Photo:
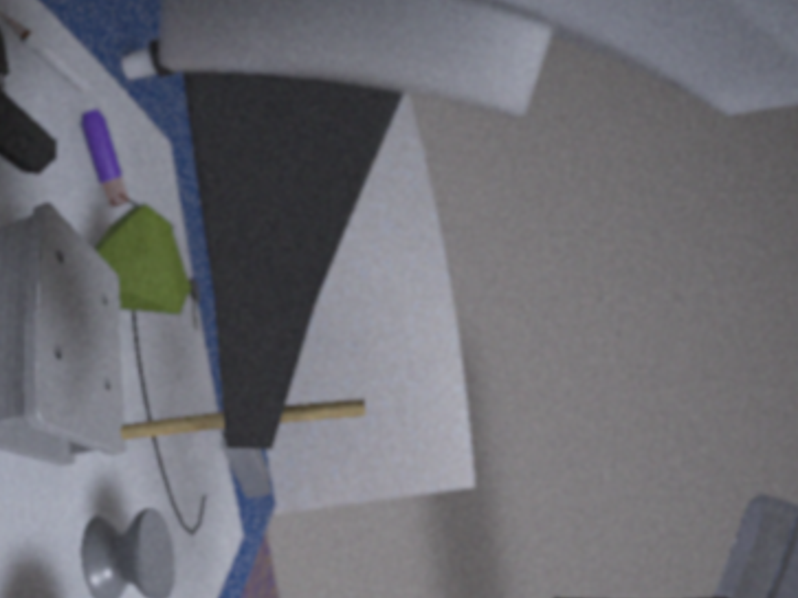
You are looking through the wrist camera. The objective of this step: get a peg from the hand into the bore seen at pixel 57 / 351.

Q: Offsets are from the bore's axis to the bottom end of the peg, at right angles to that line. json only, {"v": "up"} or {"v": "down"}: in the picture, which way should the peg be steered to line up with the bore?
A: {"v": "up"}

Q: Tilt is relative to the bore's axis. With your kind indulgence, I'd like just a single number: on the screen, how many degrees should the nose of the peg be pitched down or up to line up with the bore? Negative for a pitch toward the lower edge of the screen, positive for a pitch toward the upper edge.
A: -2.9°

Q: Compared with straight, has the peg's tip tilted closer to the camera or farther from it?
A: Farther from the camera.

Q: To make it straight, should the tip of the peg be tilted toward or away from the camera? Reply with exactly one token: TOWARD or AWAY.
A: TOWARD

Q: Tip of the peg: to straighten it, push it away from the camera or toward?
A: Toward

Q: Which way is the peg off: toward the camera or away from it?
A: Toward the camera, 10.4 mm.
